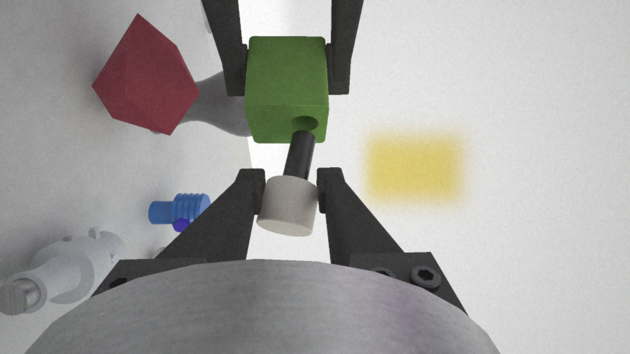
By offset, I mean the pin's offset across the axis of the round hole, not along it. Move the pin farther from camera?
No

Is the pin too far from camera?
Yes

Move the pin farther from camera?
No

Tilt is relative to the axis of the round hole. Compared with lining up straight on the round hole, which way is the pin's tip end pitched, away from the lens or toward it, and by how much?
Away from the lens, 2°

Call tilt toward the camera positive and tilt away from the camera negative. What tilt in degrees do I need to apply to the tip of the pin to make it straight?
+2°

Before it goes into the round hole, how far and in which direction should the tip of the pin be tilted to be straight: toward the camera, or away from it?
2° toward the camera

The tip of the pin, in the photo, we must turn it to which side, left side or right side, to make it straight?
left

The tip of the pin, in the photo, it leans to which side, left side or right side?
right

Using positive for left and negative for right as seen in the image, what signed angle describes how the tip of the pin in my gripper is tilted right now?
-12°
